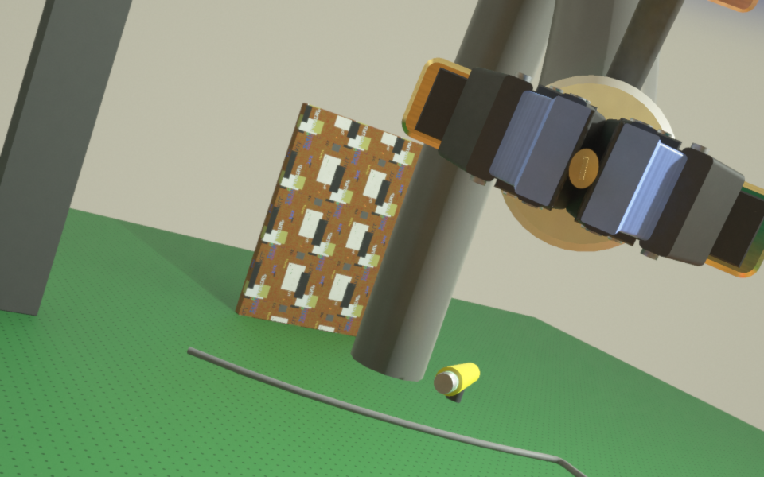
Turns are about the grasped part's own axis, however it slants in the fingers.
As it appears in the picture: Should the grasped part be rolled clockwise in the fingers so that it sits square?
Yes
